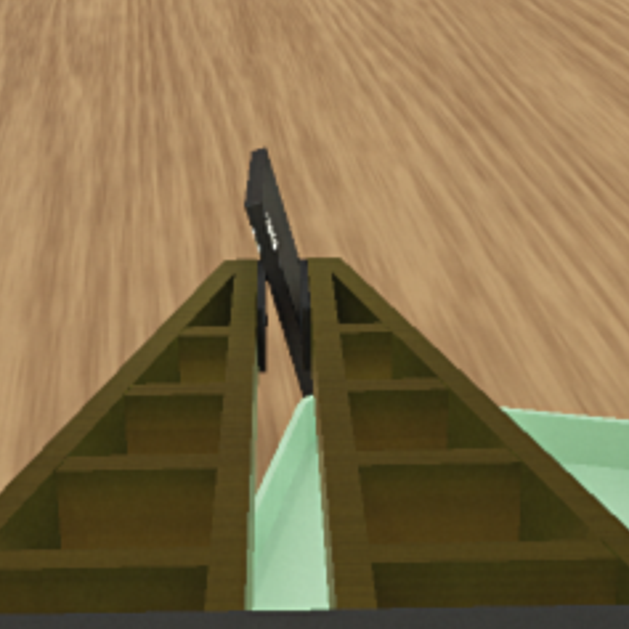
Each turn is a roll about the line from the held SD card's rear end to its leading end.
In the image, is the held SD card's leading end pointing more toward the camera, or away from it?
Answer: away
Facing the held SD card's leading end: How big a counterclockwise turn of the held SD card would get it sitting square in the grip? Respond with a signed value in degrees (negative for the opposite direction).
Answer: 15
